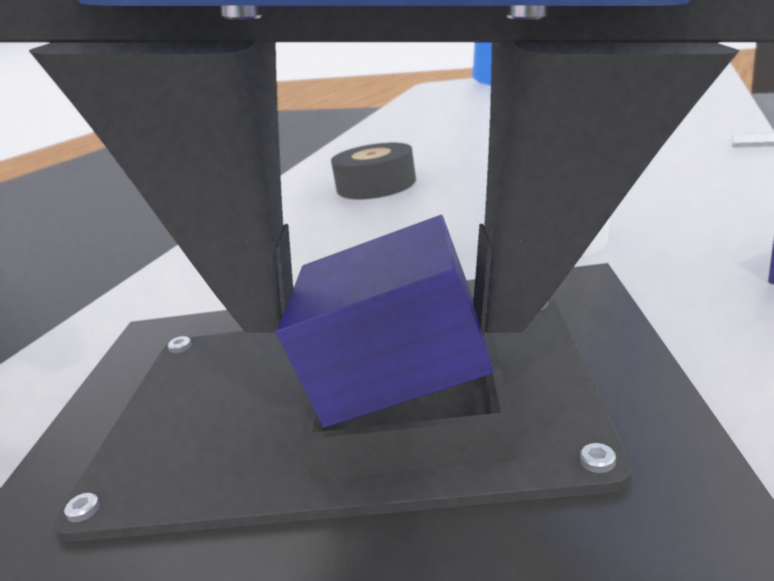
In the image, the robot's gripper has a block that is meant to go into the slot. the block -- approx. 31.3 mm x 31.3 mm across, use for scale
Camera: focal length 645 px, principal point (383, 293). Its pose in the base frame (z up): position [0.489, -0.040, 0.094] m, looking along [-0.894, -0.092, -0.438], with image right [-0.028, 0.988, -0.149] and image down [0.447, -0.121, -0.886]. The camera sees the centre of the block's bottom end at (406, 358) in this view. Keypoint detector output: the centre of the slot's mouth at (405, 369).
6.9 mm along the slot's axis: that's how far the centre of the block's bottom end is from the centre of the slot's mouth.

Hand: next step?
Swing the block's tail end 12 deg to the right and 4 deg toward the viewer, pivoting on its lower end. Move the block 0.05 cm to the left and 0.66 cm away from the viewer. Then slide it straight in.
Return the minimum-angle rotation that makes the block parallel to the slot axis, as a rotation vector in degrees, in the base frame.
[-13, 3, 0]
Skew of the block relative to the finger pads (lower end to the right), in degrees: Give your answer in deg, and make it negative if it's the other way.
21
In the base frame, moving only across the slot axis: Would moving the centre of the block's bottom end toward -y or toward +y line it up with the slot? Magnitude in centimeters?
0.11 cm -y
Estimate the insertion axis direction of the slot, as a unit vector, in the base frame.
[0.00, 0.00, -1.00]
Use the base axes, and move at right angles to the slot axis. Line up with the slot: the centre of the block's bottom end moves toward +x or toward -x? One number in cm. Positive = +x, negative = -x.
-0.65
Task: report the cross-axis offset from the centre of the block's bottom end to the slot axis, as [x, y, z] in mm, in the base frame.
[-6.5, -1.1, 0.0]
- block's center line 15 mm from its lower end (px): (377, 291)
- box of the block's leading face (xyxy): [324, 299, 494, 428]
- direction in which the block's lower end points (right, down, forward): [0.36, 0.86, 0.36]
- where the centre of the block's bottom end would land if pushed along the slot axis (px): (410, 387)
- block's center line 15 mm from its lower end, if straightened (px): (395, 289)
